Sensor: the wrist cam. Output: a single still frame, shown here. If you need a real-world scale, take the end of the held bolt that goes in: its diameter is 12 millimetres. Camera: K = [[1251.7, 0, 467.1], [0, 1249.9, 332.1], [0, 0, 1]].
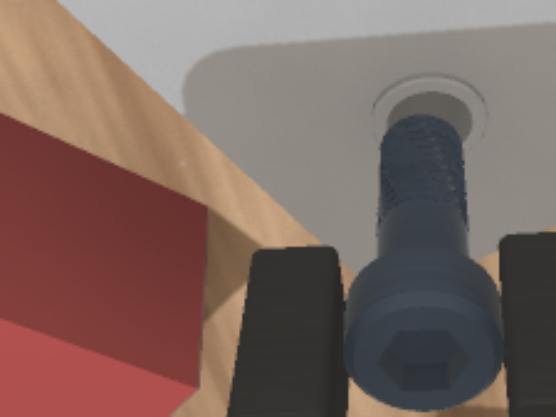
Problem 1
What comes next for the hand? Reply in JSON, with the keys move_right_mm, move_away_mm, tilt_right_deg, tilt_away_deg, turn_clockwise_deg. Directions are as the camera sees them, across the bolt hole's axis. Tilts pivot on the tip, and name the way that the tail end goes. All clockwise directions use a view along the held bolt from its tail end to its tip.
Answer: {"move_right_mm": 1.4, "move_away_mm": 1.0, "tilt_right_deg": 2, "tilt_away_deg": 12, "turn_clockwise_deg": 0}
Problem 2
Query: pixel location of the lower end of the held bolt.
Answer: (421, 148)
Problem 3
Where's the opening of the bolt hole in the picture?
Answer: (429, 124)
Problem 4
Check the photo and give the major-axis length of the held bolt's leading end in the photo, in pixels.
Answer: 81
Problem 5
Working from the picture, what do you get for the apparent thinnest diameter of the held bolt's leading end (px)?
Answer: 69
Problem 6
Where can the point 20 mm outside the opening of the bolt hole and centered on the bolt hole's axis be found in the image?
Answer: (439, 226)
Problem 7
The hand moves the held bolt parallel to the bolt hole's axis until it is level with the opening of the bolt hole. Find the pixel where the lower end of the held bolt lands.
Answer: (419, 120)
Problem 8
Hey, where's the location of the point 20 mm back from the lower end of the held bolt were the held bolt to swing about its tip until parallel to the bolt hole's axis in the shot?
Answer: (431, 255)
